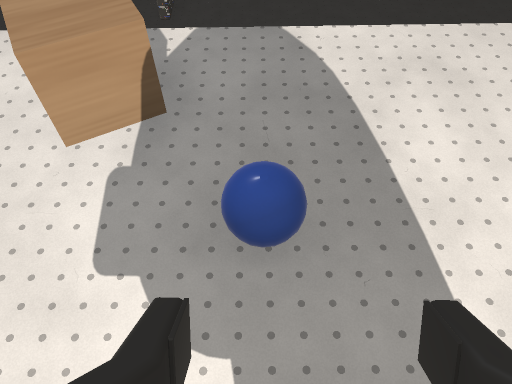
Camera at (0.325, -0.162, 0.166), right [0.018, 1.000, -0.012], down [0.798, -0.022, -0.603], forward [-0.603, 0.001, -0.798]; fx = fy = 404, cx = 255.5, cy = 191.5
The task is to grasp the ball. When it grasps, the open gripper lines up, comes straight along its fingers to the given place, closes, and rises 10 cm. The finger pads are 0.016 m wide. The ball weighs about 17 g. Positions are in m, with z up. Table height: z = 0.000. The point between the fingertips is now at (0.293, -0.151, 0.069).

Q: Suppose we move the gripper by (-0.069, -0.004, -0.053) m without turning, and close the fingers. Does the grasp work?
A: Yes.

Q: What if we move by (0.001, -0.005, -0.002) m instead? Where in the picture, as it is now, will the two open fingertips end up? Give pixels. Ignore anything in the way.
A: (171, 333) and (399, 335)

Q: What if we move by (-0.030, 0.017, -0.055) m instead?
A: (259, 297) and (400, 298)
